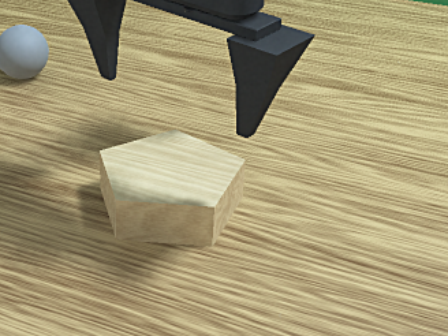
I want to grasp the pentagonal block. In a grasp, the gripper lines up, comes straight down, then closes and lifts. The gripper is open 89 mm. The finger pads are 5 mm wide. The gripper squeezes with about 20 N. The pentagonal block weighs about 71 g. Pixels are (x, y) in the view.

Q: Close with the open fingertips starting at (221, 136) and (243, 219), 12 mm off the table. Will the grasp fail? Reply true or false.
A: true
